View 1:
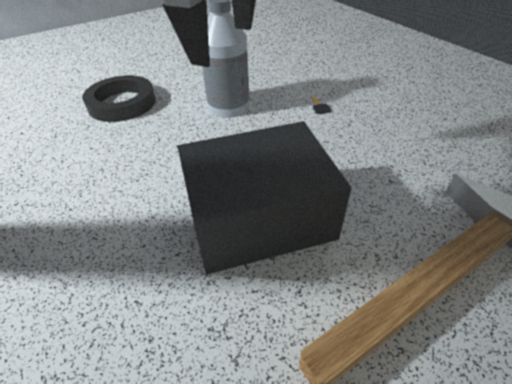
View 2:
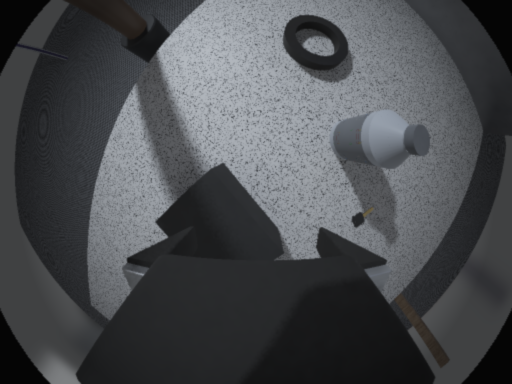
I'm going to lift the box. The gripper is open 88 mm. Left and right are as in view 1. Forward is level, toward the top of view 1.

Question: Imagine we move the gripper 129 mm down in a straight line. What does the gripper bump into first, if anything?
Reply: The box
